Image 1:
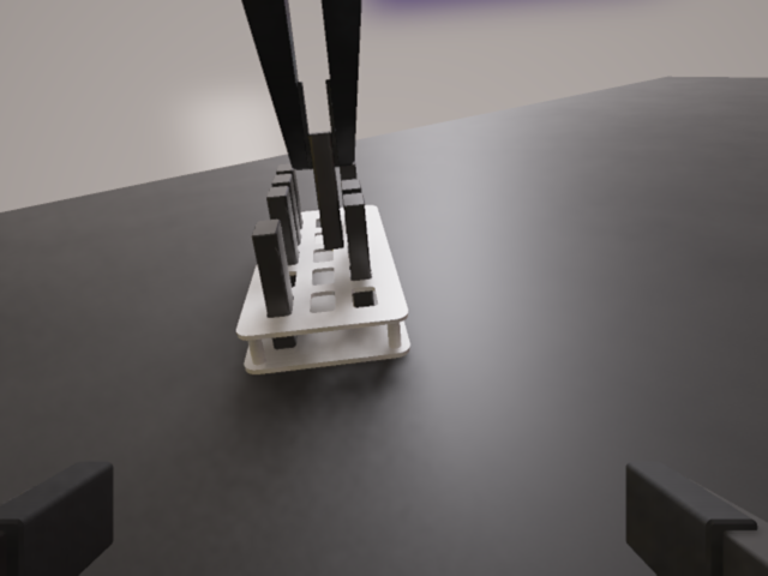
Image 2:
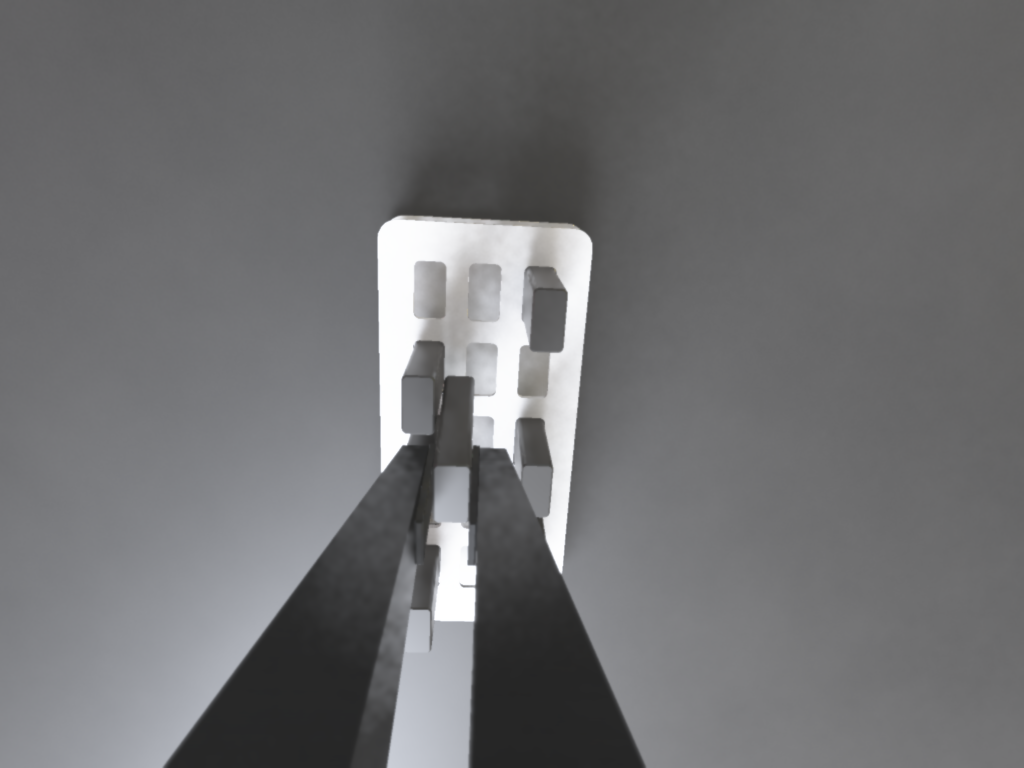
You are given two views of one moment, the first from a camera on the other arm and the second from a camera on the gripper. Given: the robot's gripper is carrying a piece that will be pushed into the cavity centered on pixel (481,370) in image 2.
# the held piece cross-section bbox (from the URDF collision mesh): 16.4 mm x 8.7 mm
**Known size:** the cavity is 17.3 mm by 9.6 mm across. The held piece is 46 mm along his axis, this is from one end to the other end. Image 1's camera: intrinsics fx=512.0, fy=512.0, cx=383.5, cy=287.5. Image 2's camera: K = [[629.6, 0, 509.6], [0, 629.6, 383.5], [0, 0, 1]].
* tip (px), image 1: [334, 245]
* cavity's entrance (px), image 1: [323, 275]
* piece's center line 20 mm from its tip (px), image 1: [328, 198]
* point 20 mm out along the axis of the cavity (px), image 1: [316, 231]
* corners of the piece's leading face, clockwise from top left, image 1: [325, 241], [343, 239], [343, 248], [324, 250]
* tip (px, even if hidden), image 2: [459, 400]
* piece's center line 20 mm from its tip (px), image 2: [456, 435]
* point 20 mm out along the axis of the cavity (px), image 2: [480, 392]
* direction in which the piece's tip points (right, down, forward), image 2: [-0.03, -0.44, 0.90]
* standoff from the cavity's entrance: 11 mm
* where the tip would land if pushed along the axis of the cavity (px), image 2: [460, 387]
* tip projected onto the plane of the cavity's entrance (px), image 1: [337, 268]
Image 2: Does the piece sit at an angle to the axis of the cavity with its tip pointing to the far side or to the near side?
near side
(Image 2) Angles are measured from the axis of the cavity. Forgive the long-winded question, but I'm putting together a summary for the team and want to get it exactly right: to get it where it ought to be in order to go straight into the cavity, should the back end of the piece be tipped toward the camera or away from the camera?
Toward
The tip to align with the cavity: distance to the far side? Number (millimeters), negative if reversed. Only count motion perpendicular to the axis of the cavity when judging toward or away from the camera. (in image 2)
-6
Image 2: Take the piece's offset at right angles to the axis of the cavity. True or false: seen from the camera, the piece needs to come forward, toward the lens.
True
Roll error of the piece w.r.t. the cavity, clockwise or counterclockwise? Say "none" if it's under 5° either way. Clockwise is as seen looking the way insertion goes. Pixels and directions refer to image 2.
none
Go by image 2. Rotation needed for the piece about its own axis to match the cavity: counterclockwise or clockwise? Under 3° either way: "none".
none
